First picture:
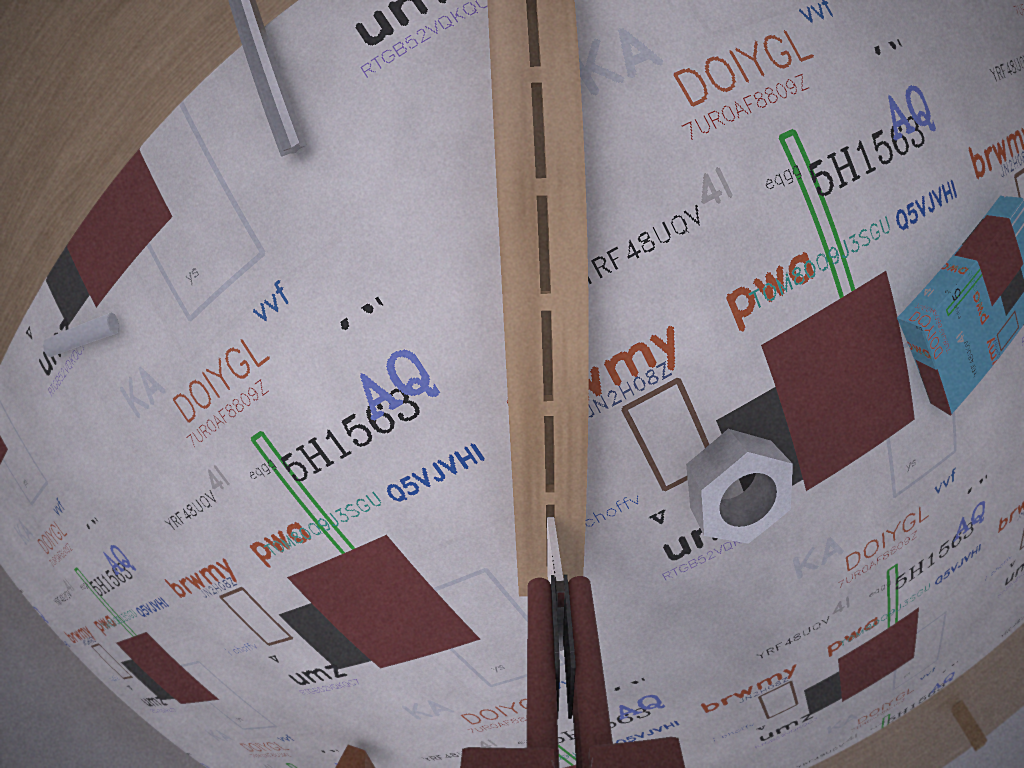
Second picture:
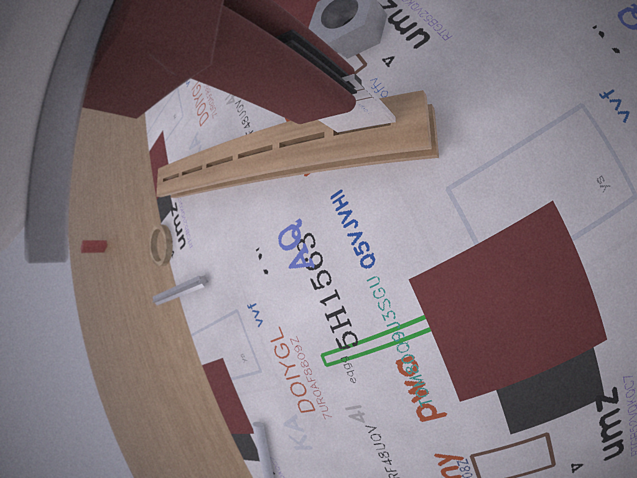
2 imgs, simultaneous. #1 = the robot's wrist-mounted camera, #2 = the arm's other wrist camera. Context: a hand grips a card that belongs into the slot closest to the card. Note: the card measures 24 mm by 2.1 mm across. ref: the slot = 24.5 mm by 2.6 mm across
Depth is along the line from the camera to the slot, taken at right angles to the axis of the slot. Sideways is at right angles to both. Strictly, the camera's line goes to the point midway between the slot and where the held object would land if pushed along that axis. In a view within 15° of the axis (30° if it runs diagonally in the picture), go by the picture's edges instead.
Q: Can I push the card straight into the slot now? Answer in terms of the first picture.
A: No. Swing the card's tail end 2° to the left, pivoting on its leading end. Shift the card 3 mm nearer to the camera. Then guide it straight in.
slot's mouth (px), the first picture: (550, 537)
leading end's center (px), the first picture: (550, 547)
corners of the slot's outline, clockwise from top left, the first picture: (545, 504), (554, 504), (554, 566), (546, 566)
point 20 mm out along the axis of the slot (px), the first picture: (553, 580)
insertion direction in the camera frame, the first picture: [0.03, -0.34, 0.94]
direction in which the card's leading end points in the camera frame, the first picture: [-0.01, -0.35, 0.94]
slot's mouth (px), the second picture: (360, 127)
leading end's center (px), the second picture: (365, 124)
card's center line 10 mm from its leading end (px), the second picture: (353, 114)
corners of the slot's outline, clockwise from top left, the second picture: (333, 129), (390, 118), (390, 125), (333, 135)
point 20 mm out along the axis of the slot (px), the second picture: (333, 109)
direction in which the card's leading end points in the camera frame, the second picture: [0.55, 0.04, 0.83]
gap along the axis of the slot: 2 mm
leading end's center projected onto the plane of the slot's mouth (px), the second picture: (367, 126)
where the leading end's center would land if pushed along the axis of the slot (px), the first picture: (550, 544)

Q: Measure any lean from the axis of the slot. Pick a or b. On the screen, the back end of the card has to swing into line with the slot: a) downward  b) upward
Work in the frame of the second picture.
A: a
